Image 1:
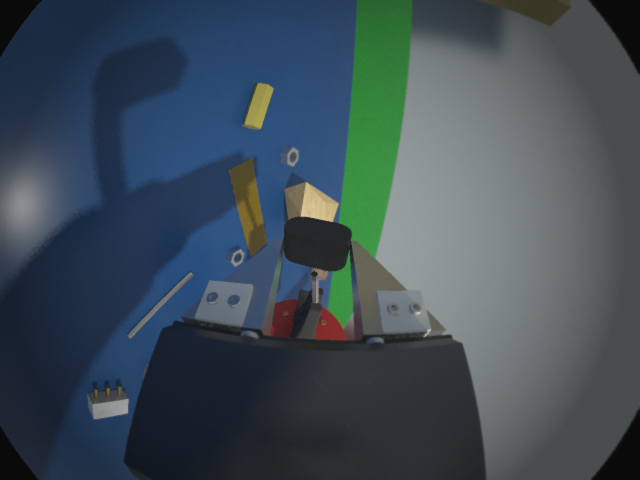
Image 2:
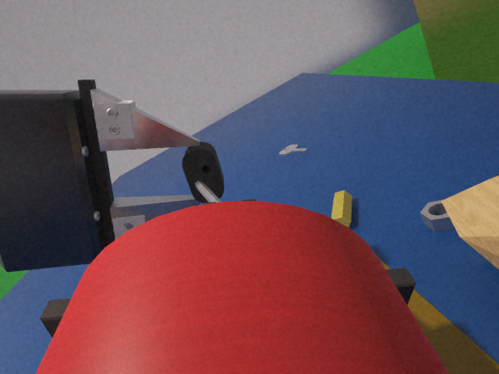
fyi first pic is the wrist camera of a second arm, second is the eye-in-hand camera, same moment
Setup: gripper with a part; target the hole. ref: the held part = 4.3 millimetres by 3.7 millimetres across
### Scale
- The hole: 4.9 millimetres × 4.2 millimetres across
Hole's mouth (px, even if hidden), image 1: (324, 254)
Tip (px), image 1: (314, 273)
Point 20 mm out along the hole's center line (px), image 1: (321, 282)
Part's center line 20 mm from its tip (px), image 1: (314, 289)
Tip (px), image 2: (198, 184)
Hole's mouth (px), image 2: (206, 169)
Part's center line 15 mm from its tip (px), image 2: (207, 193)
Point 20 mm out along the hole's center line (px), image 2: (204, 183)
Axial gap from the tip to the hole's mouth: 10.3 mm
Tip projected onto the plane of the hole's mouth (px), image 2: (200, 177)
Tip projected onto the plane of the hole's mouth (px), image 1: (315, 258)
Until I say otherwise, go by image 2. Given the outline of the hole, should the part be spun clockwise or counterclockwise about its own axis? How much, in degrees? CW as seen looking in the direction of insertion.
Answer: Unclear from this view: probably between 16° clockwise and 13° counterclockwise. I'd look again from closer, or from another side.
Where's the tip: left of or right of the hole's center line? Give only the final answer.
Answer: Left
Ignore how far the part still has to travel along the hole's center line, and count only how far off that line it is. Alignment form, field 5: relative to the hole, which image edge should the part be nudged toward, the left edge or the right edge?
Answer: Right edge
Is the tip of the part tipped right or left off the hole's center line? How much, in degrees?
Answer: 18° left
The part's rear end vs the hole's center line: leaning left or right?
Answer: Right
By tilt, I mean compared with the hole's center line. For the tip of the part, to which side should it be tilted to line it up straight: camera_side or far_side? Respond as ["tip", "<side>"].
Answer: ["tip", "camera_side"]
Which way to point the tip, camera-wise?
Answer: Toward the camera.
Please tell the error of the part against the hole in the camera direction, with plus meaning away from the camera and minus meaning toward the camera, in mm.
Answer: +4.8 mm
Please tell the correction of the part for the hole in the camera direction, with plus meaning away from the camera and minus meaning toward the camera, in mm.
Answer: -4.8 mm
